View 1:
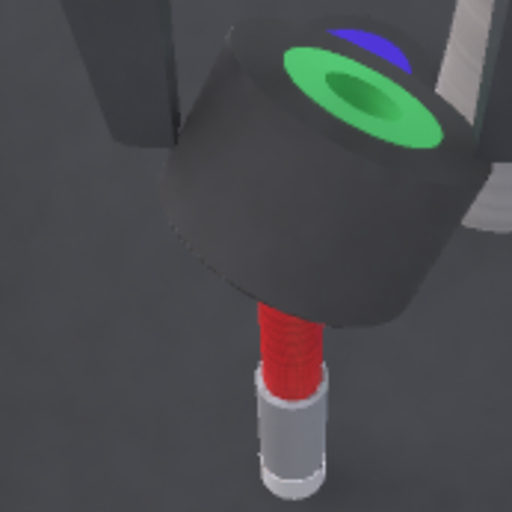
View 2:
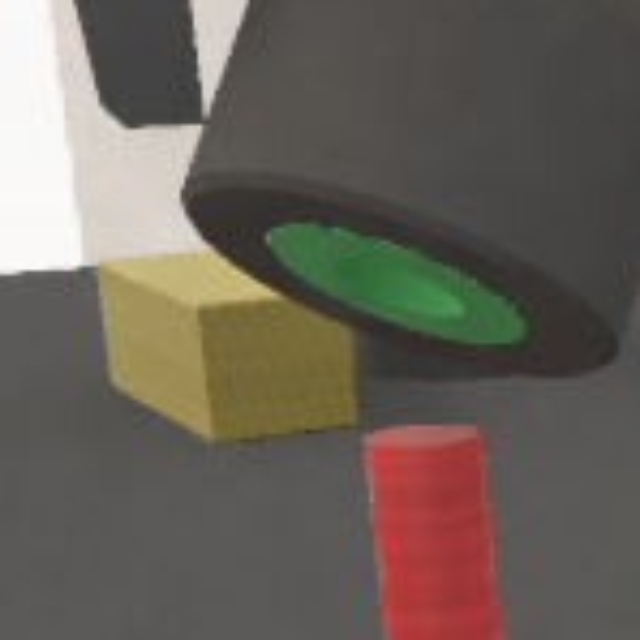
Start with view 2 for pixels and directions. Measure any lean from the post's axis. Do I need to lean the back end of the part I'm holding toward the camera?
Yes.
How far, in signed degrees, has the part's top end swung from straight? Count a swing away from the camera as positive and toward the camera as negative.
+26°
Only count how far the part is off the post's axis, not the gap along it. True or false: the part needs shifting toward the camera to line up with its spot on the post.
False
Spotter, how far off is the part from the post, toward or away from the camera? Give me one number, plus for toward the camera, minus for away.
+1 mm
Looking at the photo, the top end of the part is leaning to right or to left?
right
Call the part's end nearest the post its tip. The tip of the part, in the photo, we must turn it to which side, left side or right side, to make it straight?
right
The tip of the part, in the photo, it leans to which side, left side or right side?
left
